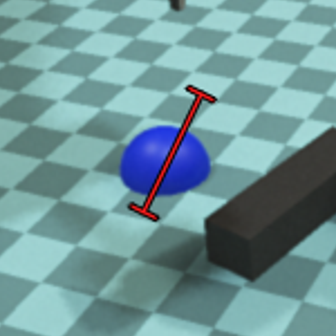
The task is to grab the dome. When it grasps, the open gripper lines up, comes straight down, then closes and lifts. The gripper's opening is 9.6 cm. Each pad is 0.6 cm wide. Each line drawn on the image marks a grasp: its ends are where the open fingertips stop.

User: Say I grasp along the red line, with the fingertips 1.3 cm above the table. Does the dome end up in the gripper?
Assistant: No.
